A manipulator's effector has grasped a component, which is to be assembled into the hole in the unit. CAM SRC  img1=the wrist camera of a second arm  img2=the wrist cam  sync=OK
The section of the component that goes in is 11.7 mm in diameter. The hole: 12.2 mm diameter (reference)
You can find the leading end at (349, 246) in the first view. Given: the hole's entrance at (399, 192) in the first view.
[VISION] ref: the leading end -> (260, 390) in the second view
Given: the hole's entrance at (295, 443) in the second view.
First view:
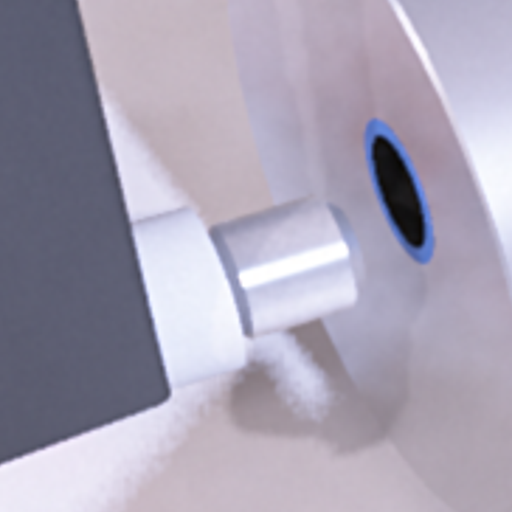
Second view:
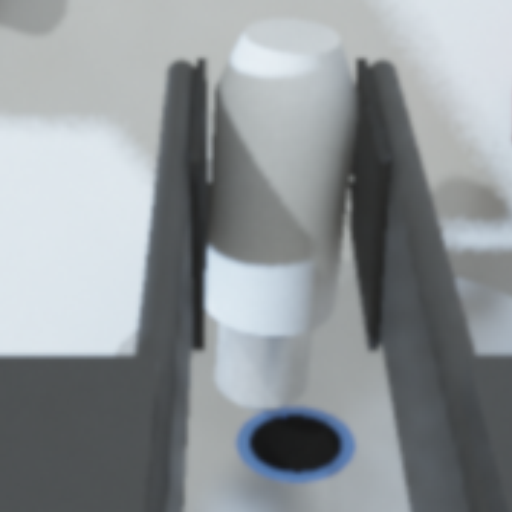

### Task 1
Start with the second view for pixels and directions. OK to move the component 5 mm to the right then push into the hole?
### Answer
No. Swing the component's tail end 4° to the left, pivoting on its leading end. Then make that move, and guide it straight in.
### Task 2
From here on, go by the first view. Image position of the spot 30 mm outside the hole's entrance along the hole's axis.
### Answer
(117, 290)
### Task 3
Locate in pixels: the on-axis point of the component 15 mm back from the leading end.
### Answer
(203, 290)
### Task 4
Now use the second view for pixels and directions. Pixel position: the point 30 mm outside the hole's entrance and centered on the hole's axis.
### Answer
(301, 242)
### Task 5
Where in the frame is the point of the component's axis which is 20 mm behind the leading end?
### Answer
(272, 255)
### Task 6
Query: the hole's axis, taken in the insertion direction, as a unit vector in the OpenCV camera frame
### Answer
[0.00, 0.89, 0.46]
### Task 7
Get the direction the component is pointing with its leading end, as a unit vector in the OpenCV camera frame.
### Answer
[-0.06, 0.88, 0.47]
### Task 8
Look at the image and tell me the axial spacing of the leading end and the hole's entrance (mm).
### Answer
8
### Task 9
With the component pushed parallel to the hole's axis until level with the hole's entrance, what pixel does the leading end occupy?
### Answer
(260, 440)
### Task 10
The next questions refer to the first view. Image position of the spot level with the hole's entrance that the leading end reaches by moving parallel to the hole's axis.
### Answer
(419, 220)
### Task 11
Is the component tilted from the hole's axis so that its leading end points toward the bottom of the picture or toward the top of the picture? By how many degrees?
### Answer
2° down
